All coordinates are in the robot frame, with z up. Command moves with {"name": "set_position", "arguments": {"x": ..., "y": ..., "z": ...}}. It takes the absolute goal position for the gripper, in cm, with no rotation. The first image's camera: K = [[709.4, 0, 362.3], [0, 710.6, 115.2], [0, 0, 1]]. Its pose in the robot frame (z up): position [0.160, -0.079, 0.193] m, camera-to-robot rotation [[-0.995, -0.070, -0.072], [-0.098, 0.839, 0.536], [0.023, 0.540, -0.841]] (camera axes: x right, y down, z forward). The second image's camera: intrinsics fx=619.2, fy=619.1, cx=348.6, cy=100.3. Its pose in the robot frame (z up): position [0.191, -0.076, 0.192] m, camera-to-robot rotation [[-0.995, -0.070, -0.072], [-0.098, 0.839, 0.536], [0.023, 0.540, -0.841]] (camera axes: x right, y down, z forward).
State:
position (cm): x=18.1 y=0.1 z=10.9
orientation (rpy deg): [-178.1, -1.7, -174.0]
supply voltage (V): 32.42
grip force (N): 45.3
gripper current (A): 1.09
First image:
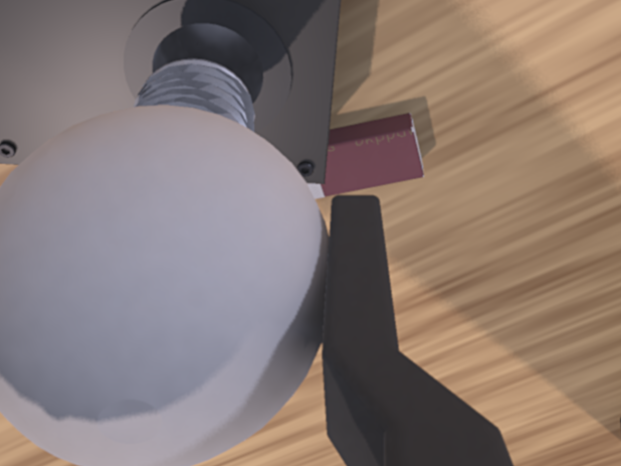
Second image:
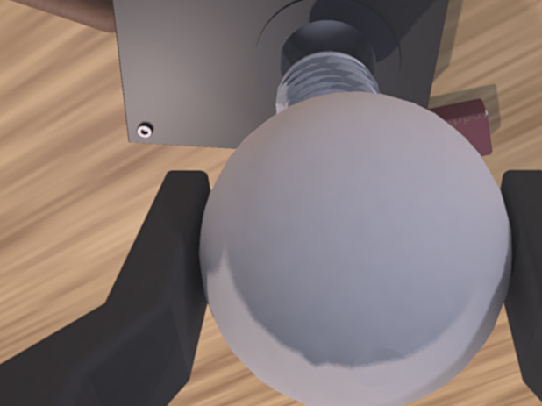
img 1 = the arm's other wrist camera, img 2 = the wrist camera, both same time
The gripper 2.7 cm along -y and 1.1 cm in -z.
{"name": "set_position", "arguments": {"x": 18.1, "y": -2.6, "z": 9.8}}
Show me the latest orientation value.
[-178.1, -1.7, -174.0]
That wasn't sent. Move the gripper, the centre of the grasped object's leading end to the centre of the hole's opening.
{"name": "set_position", "arguments": {"x": 18.1, "y": 0.1, "z": 9.3}}
